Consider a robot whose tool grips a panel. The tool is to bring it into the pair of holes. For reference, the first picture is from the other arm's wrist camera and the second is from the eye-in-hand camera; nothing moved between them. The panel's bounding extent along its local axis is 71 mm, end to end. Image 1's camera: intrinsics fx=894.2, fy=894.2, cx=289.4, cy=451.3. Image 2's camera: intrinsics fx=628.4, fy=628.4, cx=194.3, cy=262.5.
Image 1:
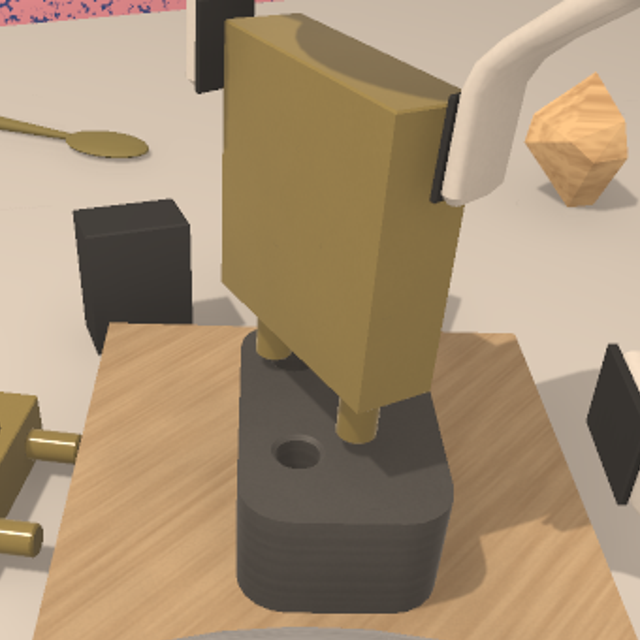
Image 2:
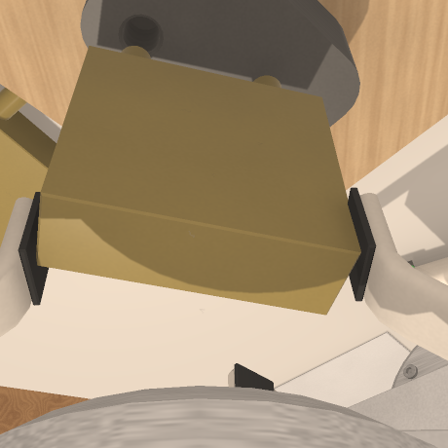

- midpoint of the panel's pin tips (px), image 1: (312, 390)
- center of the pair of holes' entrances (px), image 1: (295, 401)
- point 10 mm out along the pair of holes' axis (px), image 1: (298, 364)
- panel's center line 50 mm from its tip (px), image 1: (331, 171)
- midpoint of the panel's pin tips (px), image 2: (201, 75)
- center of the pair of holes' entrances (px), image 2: (192, 78)
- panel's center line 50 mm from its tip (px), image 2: (197, 190)
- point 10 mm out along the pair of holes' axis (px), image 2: (191, 97)
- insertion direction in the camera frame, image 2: [0.01, -0.70, 0.71]
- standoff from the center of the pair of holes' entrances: 3 mm
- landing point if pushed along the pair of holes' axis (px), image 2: (201, 69)
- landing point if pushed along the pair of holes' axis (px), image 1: (311, 401)
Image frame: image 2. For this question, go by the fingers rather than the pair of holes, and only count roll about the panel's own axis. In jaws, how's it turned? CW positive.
+13°
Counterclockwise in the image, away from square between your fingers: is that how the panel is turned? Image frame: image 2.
No
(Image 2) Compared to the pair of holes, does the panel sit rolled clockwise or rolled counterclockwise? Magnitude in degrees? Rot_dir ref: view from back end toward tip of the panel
counterclockwise, 29°
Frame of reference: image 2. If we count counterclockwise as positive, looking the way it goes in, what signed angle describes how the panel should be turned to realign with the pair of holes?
-29°
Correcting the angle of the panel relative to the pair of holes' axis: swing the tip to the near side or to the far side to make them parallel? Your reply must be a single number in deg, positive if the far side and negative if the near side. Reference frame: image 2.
-1
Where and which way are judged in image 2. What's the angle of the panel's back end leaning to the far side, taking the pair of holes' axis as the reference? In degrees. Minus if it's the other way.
-1
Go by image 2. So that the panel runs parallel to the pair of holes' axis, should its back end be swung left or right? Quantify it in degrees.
0°
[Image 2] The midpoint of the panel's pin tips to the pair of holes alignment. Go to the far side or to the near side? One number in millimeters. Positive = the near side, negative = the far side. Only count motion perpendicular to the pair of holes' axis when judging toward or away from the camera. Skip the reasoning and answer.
-3
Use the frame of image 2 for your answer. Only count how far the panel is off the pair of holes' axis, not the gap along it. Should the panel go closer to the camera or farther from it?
Farther
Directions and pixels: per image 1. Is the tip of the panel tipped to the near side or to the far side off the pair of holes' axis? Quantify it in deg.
near side, 1°
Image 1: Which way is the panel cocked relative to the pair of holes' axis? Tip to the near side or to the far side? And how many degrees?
near side, 1°
